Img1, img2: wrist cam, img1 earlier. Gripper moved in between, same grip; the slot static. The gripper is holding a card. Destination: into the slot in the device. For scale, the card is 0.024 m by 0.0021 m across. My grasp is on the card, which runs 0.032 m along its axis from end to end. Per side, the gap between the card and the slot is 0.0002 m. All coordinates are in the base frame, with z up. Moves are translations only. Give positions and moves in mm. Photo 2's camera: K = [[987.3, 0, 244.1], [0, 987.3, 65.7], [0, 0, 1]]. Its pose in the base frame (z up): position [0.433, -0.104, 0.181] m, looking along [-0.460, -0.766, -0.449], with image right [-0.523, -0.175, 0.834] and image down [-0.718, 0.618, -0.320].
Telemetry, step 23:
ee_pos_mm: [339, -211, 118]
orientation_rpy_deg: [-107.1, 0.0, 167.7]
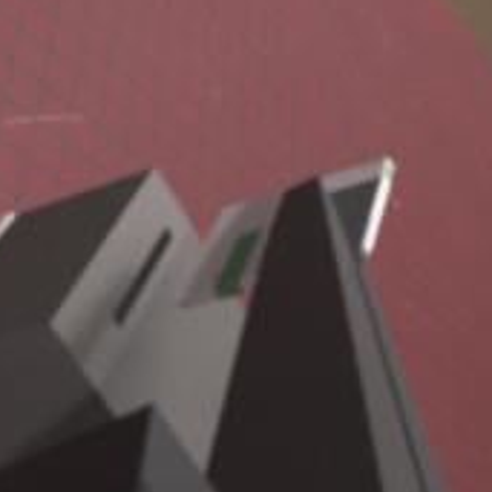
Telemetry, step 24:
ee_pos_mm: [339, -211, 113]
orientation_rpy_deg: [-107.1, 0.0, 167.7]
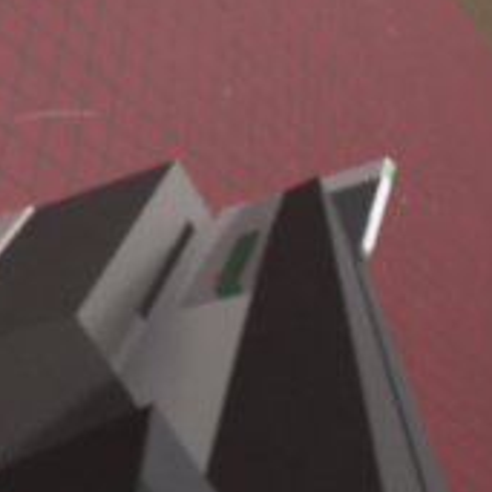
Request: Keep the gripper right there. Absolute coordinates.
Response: [339, -211, 113]

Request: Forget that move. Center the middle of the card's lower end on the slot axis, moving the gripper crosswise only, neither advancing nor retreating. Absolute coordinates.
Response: [339, -211, 113]
